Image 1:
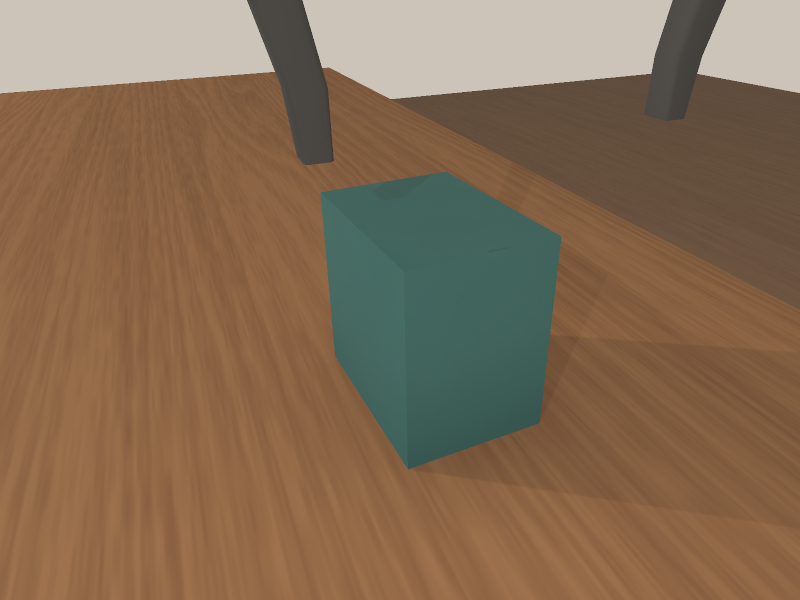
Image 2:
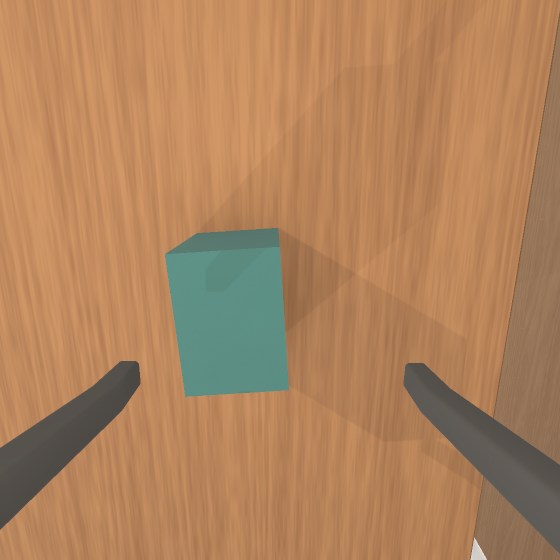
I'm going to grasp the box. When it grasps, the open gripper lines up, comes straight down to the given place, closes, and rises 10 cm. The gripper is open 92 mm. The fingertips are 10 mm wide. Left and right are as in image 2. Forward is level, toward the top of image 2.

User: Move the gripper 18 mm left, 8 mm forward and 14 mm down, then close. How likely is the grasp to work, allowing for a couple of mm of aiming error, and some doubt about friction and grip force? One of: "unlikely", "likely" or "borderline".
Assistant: unlikely
